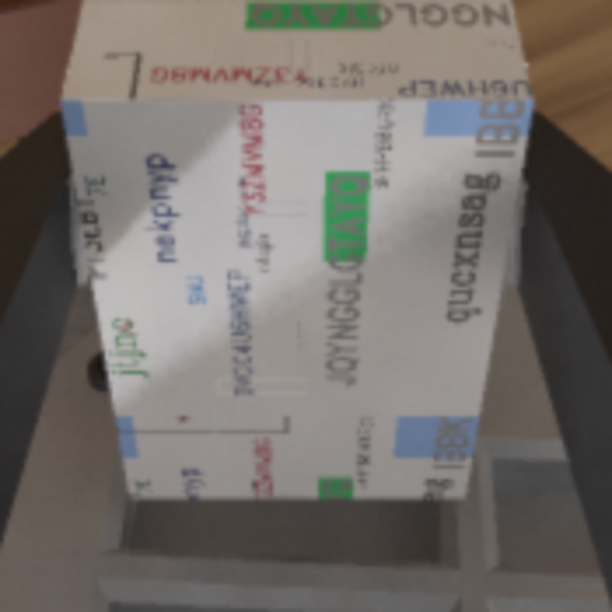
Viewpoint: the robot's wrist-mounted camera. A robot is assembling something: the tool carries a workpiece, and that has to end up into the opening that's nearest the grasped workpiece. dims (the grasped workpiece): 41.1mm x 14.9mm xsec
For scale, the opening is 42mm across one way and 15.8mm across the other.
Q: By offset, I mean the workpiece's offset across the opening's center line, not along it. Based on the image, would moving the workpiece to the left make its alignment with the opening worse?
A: No

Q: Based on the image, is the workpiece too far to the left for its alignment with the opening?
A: No

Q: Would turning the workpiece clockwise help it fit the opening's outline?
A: Yes.
